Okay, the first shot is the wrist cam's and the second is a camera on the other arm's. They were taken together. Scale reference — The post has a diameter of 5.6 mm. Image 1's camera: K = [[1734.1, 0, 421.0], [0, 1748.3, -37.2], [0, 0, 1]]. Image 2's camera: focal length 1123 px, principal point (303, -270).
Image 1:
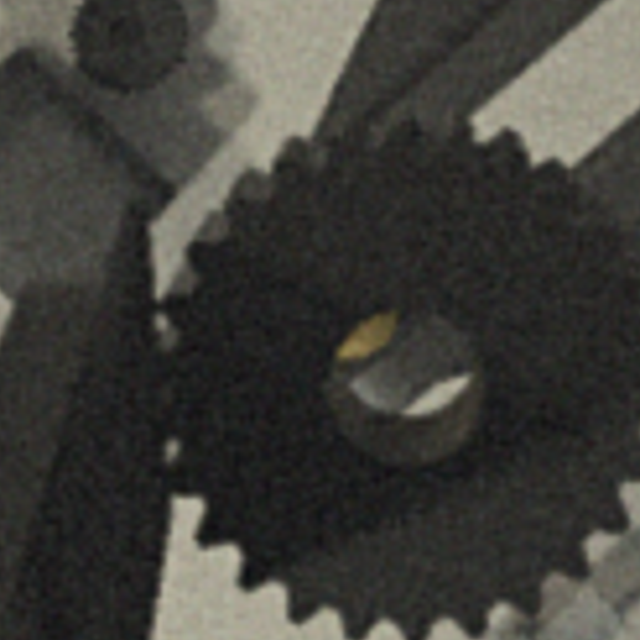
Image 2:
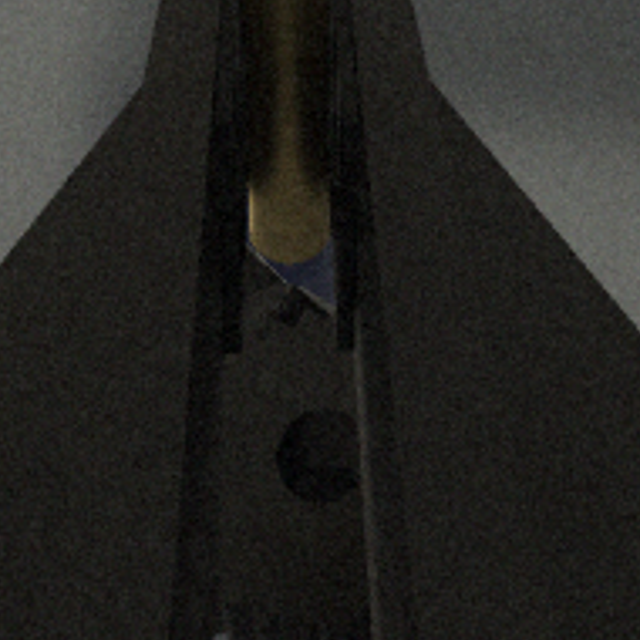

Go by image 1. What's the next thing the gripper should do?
Swing the held part's back end 8° up in the image, pivoting on its leading end. Move the held part 3.3 mm left. Then push it straight on.
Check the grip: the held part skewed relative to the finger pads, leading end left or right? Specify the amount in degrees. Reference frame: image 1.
0°
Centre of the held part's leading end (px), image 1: (407, 344)
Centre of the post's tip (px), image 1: (350, 310)
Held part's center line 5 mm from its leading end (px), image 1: (407, 371)
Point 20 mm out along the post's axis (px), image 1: (340, 349)
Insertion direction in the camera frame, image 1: [-0.01, 0.10, 0.99]
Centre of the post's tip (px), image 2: (290, 239)
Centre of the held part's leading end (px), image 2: (322, 454)
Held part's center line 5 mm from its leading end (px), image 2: (328, 491)
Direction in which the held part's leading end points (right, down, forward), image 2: [-0.11, -0.88, -0.46]
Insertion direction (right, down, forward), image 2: [-0.01, -0.92, -0.38]
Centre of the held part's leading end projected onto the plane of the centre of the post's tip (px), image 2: (320, 269)
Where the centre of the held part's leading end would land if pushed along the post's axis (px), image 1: (405, 309)
